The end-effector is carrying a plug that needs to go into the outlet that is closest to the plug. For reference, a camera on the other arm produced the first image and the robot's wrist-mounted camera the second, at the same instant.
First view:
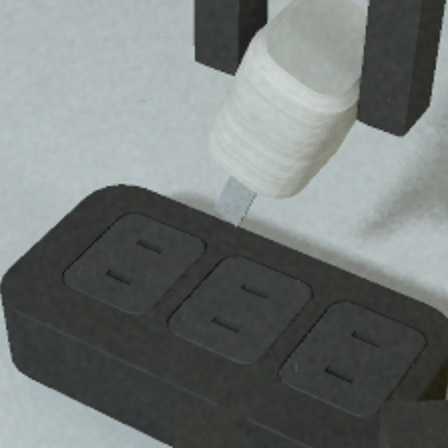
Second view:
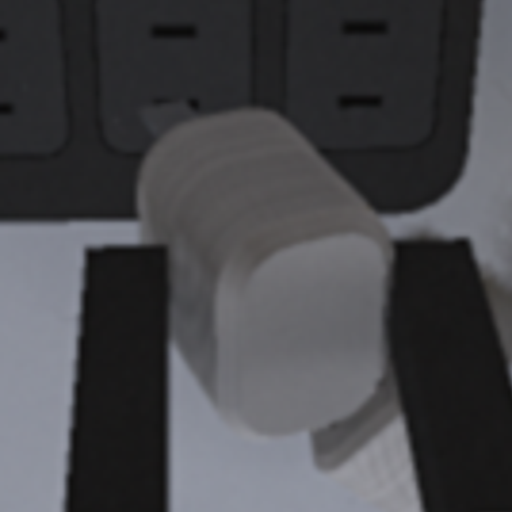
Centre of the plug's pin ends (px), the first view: [242, 200]
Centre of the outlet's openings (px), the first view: [241, 307]
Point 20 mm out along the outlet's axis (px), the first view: [242, 241]
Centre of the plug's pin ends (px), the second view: [162, 148]
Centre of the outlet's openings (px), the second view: [175, 68]
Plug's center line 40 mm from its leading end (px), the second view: [284, 302]
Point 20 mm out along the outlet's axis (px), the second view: [175, 132]
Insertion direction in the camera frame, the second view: [-0.02, -0.56, 0.83]
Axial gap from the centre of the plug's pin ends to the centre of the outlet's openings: 28.8 mm
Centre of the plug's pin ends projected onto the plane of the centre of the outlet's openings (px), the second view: [163, 55]
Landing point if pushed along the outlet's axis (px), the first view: [239, 298]

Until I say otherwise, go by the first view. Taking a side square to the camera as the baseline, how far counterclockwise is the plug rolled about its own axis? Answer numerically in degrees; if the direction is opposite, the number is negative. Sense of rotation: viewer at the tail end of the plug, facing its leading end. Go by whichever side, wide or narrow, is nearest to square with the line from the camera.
-11

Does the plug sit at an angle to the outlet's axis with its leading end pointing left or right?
Left

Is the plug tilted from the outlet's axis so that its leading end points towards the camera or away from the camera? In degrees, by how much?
Away, 10°

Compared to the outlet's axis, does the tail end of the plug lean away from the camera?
No

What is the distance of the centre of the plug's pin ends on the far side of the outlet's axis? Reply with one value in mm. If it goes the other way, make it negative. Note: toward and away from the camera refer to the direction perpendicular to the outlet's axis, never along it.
2.9

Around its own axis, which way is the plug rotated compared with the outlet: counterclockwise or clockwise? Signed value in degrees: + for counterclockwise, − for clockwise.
0

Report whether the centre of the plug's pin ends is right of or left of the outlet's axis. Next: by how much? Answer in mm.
Left, 0.3 mm
